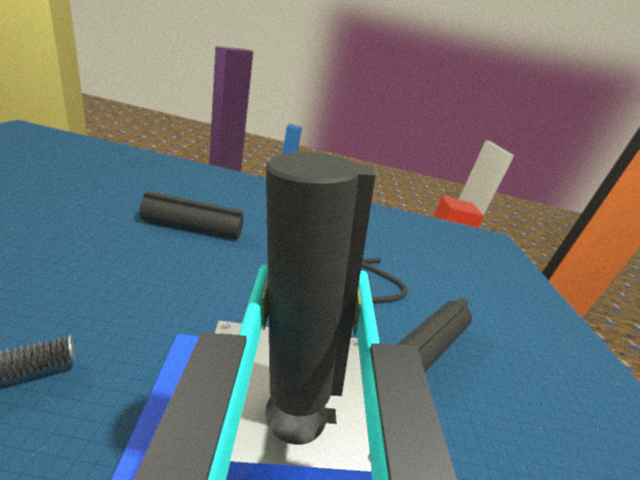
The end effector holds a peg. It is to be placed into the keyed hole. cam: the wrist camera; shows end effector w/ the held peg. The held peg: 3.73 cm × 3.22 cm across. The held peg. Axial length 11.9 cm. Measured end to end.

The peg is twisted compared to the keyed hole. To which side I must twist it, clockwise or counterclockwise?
Counterclockwise
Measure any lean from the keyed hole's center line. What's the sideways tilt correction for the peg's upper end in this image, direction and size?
Right, 8.5°
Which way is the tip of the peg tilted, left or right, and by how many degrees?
Right, 8.5 degrees
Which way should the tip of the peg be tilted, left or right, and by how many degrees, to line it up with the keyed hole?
Left, 8.5 degrees
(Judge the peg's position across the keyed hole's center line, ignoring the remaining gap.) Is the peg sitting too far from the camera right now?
Yes
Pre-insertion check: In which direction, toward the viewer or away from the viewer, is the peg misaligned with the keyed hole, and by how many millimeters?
Away from the viewer, 6 mm
